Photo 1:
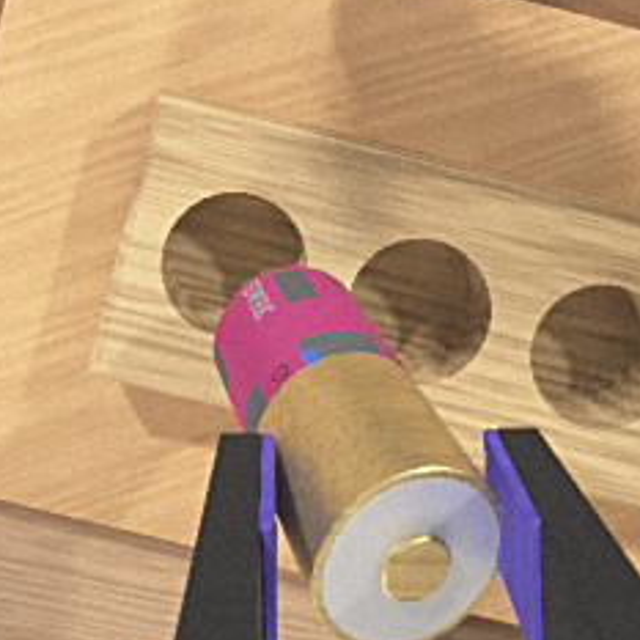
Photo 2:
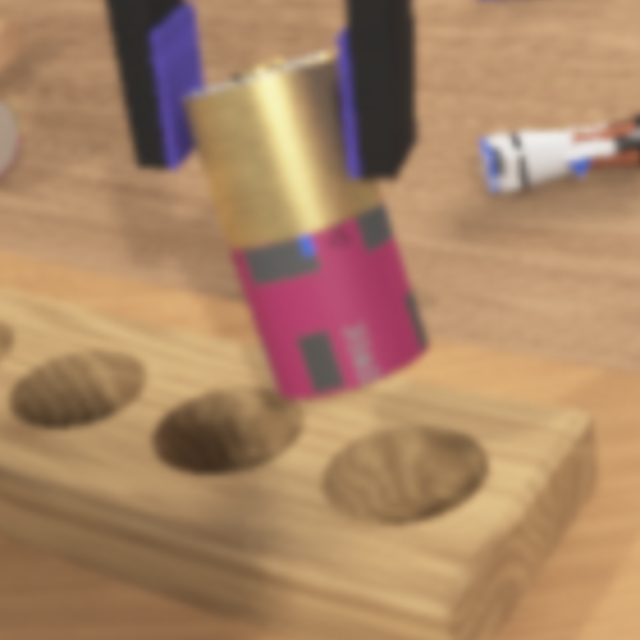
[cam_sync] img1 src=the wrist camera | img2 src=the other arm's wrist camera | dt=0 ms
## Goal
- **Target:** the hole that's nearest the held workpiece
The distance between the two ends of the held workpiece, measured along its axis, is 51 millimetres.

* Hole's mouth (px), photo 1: (234, 265)
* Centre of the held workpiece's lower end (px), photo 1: (286, 335)
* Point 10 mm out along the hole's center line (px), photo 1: (234, 281)
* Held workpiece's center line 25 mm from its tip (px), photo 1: (339, 430)
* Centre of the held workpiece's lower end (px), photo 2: (354, 369)
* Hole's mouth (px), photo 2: (405, 472)
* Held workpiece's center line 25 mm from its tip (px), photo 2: (306, 224)
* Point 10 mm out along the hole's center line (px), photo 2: (396, 422)
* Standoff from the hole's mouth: 14 mm
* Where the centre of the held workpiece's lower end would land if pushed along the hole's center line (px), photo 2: (366, 440)
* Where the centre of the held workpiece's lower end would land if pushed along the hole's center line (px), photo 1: (281, 308)
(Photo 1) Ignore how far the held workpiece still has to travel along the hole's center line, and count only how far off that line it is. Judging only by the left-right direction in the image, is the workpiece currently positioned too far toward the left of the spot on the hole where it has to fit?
No
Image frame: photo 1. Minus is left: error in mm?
8 mm
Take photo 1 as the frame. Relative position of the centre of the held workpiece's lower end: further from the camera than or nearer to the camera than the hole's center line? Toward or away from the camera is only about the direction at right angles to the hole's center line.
Further
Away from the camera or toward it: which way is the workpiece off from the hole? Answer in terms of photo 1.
away
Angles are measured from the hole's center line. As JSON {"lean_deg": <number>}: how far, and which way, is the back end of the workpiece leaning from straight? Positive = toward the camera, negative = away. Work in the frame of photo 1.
{"lean_deg": -15}
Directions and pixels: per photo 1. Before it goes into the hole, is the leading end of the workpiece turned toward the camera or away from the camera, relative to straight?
toward
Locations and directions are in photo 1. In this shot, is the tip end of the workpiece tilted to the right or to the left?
It's tilted to the left.
